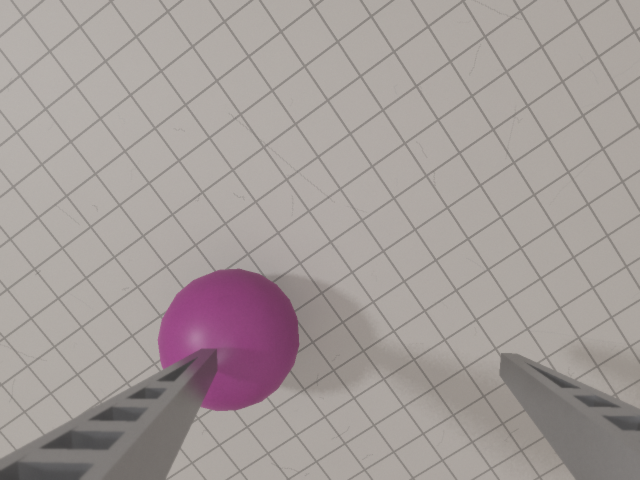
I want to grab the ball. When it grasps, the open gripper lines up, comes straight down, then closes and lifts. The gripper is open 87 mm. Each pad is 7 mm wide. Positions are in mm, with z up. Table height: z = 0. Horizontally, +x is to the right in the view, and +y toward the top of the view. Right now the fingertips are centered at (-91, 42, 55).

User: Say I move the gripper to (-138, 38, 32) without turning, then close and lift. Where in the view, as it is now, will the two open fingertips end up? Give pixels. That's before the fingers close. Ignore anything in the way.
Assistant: (110, 342) and (345, 346)

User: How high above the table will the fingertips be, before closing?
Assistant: 32 mm

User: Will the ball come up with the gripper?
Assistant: Yes
